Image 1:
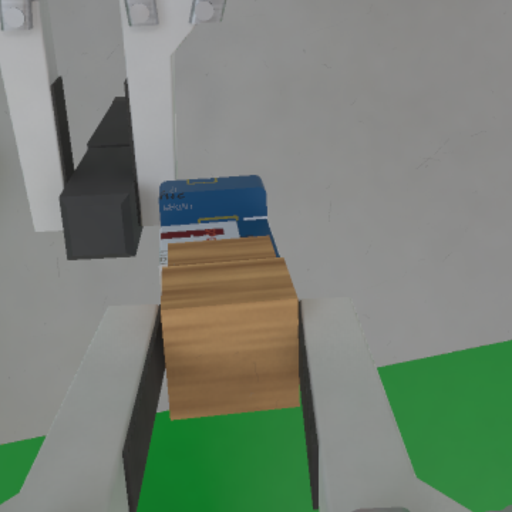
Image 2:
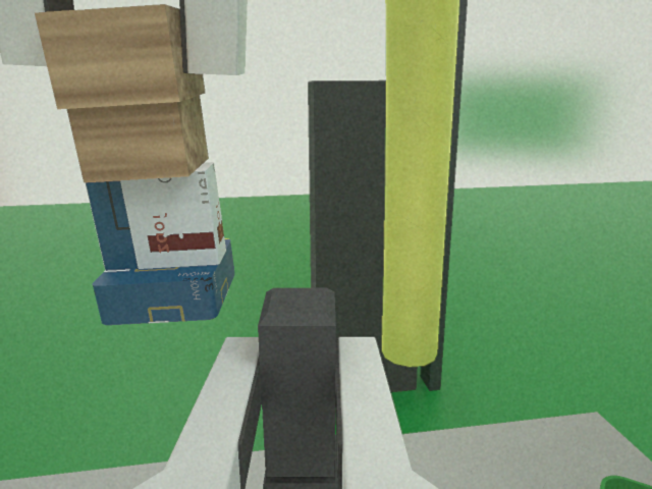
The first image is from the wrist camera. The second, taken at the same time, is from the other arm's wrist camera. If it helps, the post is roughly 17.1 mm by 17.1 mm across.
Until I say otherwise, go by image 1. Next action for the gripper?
Swing the held piece's tail end 3 degrees left, pivoting on its leading end. Shift the held piece 27.6 mm left and 8.0 mm away from the camera. Then slide it straight on.
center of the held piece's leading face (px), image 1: [213, 225]
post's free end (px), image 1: [96, 230]
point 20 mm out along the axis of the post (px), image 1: [82, 265]
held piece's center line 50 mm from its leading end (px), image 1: [228, 329]
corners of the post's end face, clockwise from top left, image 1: [66, 207], [120, 204], [125, 253], [72, 256]
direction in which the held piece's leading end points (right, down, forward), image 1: [-0.13, -0.33, 0.94]
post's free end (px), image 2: [298, 300]
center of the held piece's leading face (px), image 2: [174, 296]
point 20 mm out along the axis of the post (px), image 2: [296, 217]
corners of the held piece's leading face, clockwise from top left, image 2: [139, 277], [236, 272], [216, 320], [98, 326]
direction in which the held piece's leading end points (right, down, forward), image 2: [0.06, 0.94, 0.35]
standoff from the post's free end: 0.9 mm
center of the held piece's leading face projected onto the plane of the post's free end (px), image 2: [174, 300]
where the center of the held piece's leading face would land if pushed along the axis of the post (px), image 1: [213, 223]
